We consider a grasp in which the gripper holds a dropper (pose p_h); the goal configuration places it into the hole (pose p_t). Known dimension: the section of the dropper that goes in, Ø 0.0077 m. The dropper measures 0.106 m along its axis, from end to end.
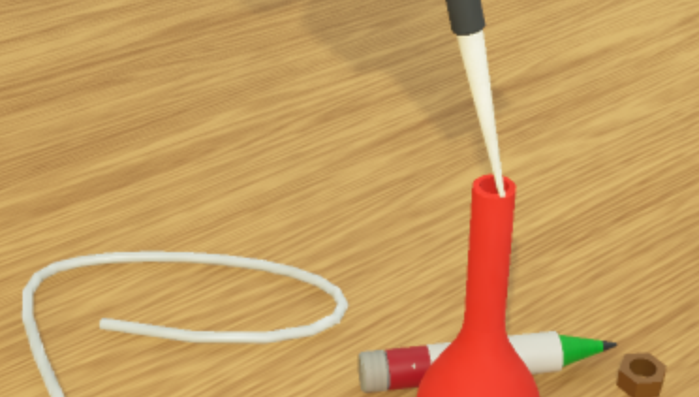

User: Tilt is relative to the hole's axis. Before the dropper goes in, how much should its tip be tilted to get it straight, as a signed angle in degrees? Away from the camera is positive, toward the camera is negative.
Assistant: +9°
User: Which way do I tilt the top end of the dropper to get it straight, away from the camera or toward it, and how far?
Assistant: Toward the camera, 9 degrees
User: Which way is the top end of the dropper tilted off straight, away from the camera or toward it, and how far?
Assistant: Away from the camera, 9 degrees
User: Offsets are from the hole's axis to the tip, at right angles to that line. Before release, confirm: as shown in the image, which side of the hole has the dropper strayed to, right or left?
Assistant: Right
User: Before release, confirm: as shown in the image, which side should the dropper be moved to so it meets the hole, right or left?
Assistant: Left
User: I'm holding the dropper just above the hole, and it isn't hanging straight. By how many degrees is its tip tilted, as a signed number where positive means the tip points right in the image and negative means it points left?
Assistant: 14°
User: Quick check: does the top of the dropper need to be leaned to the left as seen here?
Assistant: No.
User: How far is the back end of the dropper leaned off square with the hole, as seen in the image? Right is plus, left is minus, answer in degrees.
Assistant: -14°
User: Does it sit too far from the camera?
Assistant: No.
